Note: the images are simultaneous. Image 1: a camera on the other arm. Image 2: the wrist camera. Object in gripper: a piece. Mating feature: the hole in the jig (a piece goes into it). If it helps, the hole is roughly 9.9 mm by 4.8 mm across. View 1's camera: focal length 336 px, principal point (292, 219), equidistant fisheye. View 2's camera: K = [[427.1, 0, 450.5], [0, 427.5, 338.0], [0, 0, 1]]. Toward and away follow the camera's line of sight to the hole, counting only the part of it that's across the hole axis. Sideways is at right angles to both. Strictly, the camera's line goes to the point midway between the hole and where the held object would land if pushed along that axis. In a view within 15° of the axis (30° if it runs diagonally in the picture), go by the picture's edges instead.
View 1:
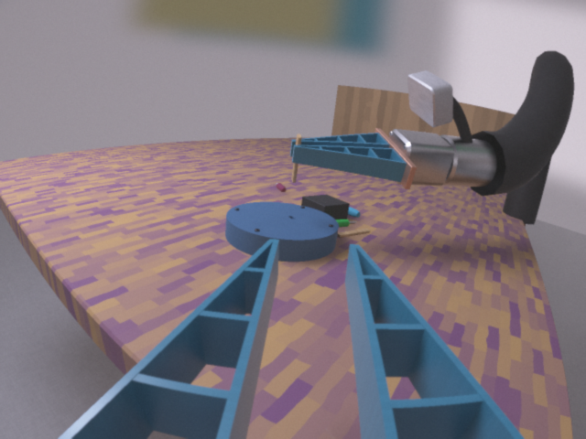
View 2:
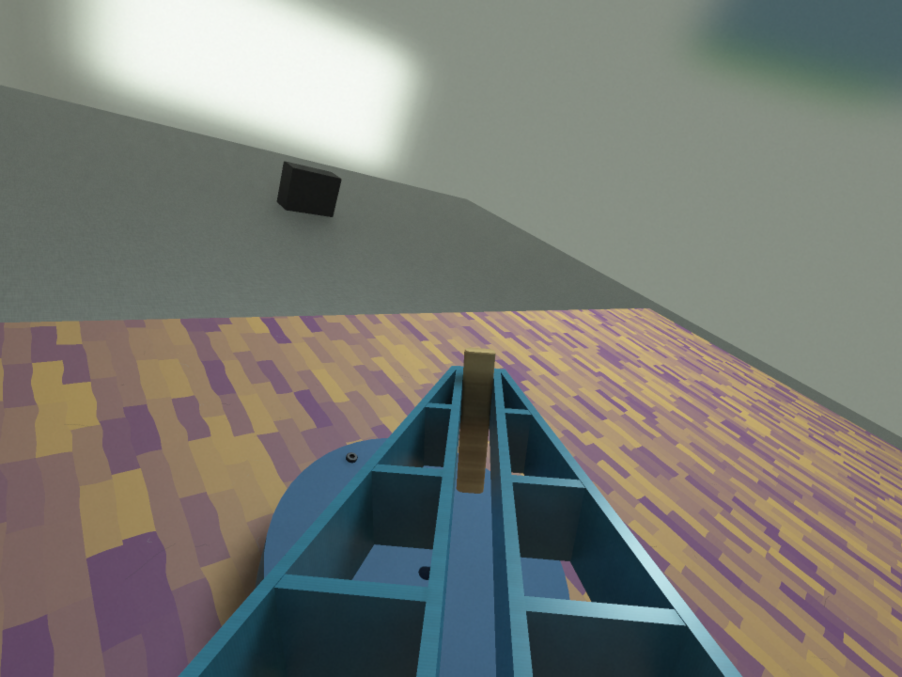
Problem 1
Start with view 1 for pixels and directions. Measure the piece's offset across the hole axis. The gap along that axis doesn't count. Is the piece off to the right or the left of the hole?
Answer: It's off to the left.
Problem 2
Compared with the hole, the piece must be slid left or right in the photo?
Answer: Right
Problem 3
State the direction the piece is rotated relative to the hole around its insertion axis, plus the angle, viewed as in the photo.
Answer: clockwise, 15°
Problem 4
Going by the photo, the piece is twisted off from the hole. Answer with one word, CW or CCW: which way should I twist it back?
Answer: CCW
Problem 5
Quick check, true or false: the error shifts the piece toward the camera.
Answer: True
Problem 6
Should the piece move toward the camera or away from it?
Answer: away
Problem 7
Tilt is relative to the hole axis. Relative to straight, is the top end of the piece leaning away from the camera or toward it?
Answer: It leans 18 degrees toward the camera.
